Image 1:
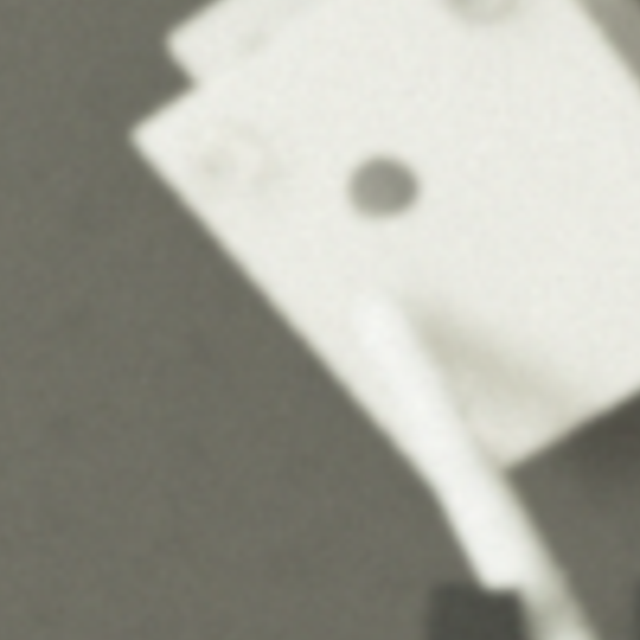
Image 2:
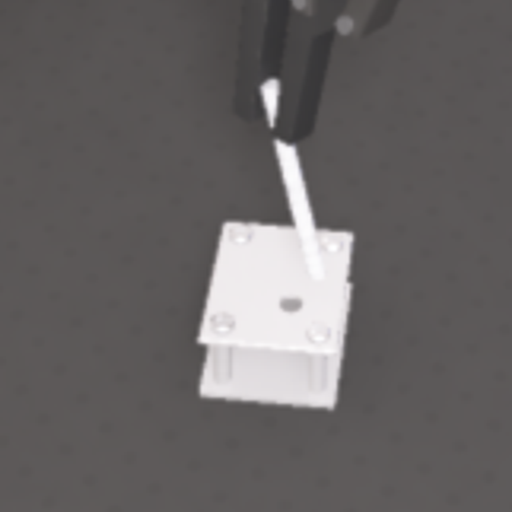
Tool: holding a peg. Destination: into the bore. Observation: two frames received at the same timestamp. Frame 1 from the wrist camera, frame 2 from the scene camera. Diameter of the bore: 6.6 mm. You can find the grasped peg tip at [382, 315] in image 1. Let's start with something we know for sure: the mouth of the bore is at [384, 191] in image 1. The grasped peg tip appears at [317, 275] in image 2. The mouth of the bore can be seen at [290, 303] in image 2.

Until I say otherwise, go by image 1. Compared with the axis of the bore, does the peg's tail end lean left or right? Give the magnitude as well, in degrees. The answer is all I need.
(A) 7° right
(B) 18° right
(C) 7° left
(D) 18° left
B
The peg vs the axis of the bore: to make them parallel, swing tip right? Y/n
Yes
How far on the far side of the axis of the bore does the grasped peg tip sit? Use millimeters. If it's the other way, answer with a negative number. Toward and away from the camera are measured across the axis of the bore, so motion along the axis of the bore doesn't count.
10.3
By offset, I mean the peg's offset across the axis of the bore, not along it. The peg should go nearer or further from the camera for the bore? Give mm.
Nearer, 10.3 mm.
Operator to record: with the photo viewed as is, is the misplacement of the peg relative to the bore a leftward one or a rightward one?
Rightward
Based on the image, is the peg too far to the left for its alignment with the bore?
No
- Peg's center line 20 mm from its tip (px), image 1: [444, 431]
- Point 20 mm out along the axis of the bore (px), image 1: [368, 302]
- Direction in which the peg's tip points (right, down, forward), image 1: [-0.30, -0.56, 0.77]
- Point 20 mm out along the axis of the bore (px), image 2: [291, 251]
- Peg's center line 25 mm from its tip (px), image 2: [298, 199]
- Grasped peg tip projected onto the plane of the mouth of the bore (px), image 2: [316, 283]
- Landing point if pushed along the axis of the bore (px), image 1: [384, 298]
